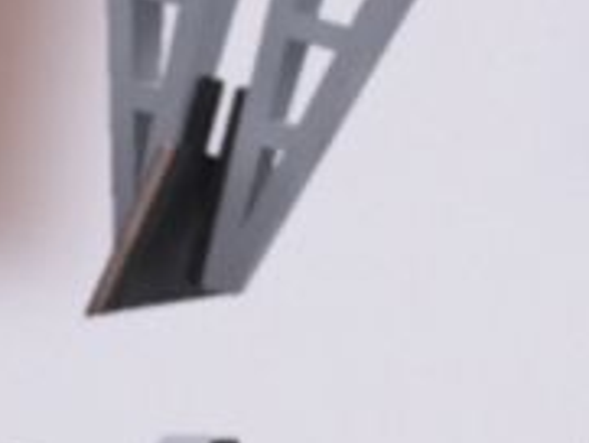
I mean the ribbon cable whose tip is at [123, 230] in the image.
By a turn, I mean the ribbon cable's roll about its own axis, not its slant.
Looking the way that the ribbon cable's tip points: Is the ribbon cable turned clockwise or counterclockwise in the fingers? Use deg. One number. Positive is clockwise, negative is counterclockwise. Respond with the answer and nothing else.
-9
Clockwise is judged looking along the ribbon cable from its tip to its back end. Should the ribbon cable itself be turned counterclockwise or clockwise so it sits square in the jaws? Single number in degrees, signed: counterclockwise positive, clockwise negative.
9
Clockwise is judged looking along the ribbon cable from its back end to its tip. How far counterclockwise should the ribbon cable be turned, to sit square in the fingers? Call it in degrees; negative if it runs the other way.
-9
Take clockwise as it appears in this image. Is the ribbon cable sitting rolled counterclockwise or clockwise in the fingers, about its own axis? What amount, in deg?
9° clockwise
